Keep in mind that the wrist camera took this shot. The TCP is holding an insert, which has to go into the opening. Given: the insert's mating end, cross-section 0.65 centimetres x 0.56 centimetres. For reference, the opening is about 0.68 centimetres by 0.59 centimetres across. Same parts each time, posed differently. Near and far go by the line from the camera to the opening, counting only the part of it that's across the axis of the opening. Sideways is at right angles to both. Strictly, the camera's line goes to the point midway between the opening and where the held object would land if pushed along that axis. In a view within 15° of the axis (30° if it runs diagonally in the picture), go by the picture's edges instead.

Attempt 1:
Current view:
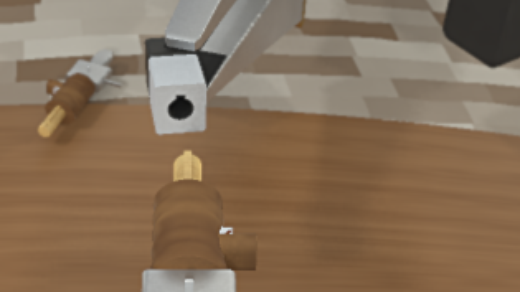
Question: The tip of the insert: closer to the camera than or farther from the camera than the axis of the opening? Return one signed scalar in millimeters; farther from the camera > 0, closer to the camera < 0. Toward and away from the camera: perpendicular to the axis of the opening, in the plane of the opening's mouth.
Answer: -4.5
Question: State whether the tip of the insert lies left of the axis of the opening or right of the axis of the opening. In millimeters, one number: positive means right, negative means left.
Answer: -1.3
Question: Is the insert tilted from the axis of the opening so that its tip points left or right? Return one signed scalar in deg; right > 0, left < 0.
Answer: 7
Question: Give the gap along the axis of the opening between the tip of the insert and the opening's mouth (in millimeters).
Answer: 27.6

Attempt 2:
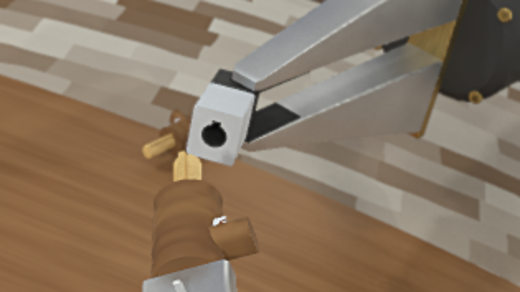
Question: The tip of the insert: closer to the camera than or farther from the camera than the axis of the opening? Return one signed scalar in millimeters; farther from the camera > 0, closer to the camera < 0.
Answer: -6.3
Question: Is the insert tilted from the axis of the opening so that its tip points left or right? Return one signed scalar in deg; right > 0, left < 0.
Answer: -17
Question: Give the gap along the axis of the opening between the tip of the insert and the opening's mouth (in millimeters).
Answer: 26.7

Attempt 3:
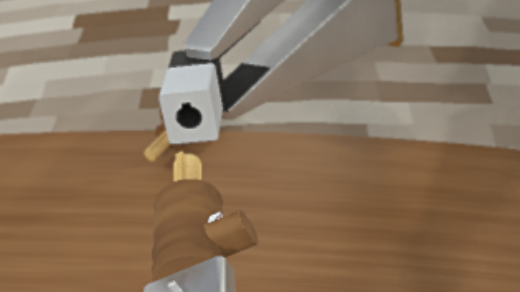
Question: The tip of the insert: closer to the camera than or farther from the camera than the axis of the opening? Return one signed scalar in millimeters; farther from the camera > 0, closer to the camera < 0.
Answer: -3.8
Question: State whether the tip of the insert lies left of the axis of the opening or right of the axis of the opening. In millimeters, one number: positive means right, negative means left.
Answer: 1.9
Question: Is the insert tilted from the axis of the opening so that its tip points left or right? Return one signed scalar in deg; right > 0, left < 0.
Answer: -7
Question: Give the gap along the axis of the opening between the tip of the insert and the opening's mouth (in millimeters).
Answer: 25.5

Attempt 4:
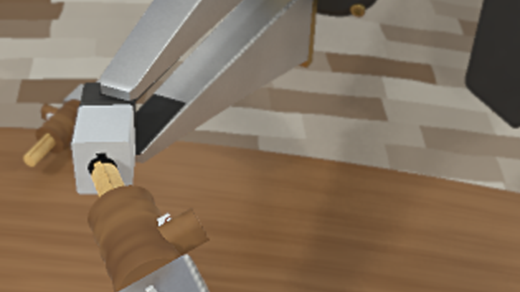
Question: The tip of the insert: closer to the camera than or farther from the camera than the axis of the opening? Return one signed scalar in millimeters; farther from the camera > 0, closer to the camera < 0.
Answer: -2.1
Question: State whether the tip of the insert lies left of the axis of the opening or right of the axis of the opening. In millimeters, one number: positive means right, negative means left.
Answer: 0.5
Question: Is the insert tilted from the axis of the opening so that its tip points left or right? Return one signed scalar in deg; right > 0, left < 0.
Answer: -18
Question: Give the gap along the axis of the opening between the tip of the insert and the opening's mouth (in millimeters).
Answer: 4.6

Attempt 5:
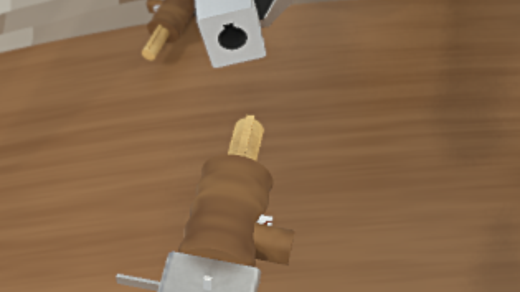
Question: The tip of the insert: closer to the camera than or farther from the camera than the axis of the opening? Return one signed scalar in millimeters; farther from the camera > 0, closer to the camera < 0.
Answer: 4.7
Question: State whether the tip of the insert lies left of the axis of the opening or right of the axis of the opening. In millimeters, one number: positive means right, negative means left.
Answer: 0.6
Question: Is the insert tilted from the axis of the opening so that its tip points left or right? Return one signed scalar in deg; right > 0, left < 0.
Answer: 16
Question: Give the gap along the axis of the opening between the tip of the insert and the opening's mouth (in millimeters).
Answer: 24.3

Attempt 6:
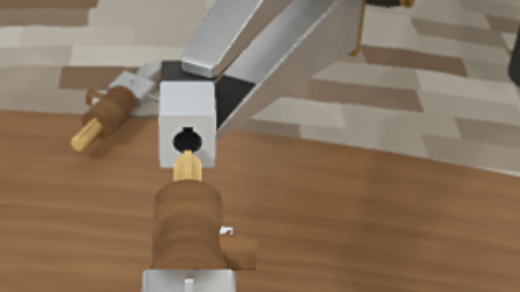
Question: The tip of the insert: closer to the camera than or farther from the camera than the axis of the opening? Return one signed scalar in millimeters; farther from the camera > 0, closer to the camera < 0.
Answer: 0.0
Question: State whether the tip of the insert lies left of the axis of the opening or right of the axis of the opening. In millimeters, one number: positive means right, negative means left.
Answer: 0.0
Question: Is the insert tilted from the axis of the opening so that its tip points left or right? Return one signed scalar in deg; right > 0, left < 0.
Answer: 0
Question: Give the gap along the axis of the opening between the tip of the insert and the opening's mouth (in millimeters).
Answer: 8.1

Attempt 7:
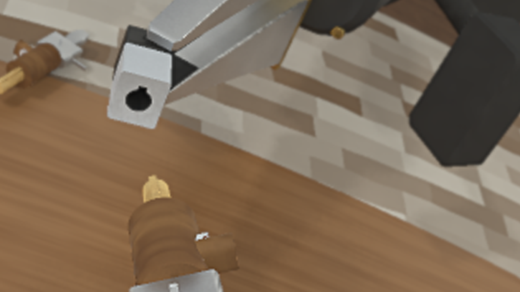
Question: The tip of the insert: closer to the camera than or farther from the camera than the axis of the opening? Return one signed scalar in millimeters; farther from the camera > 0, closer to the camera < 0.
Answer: 3.9
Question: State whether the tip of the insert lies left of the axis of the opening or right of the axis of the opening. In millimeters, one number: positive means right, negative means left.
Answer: 5.0
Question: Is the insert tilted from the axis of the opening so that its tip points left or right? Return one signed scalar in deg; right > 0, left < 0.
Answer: -7
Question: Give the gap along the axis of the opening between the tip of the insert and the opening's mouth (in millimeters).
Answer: 29.2

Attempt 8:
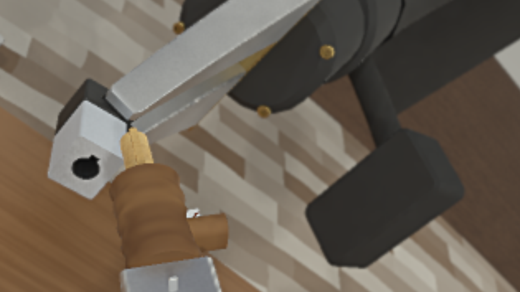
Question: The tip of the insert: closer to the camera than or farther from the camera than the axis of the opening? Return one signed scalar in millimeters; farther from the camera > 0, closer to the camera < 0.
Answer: -14.6
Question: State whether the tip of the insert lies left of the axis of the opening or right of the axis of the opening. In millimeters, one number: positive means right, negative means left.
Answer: 9.5
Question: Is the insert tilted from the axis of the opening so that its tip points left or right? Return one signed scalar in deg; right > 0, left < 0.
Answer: -11
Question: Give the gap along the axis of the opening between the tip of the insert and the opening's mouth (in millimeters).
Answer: 8.6
